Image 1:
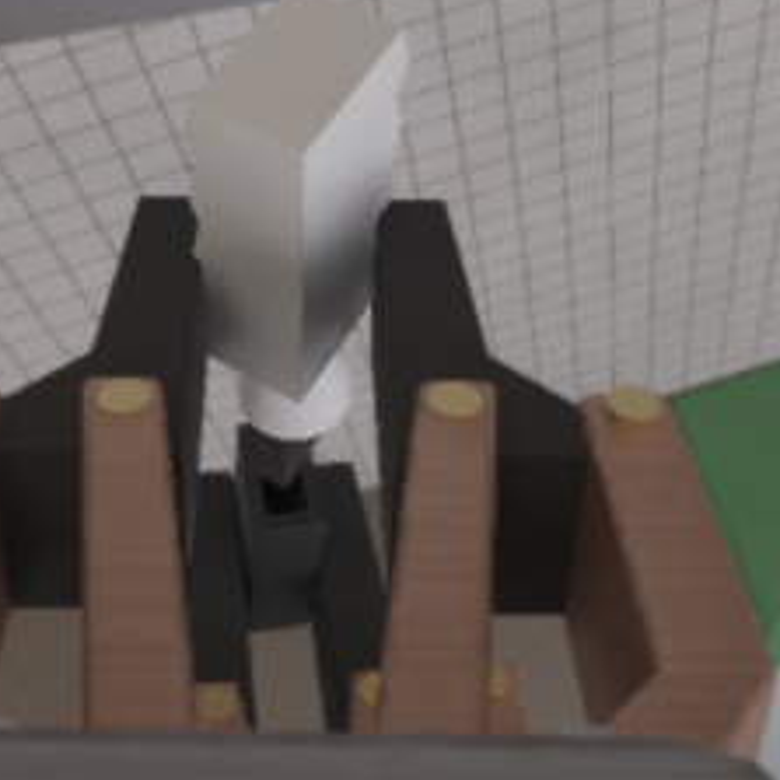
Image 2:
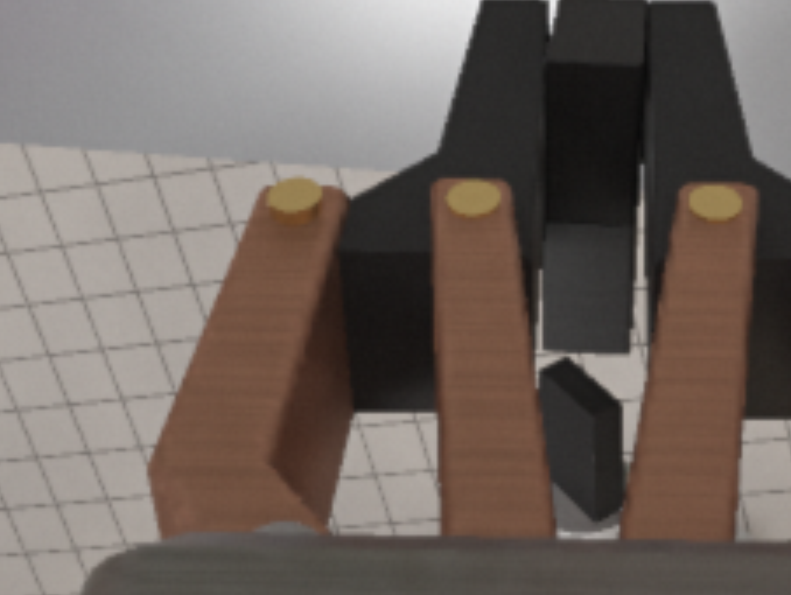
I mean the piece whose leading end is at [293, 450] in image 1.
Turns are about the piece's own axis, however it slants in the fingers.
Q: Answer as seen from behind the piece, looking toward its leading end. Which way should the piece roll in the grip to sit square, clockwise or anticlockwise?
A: anticlockwise
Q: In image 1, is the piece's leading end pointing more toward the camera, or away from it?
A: away
